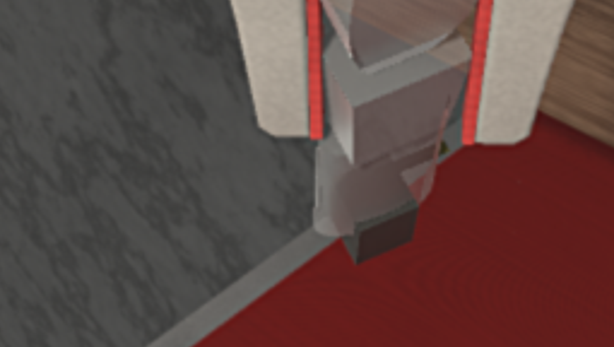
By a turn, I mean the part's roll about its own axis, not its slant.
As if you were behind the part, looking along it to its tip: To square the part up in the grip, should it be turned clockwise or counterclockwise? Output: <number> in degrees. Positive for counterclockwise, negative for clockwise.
-29
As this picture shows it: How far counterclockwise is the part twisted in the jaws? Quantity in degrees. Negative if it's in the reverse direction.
+29
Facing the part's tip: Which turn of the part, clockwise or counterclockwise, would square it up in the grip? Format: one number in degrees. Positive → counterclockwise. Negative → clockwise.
+29
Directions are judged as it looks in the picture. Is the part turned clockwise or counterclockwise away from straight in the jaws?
counterclockwise
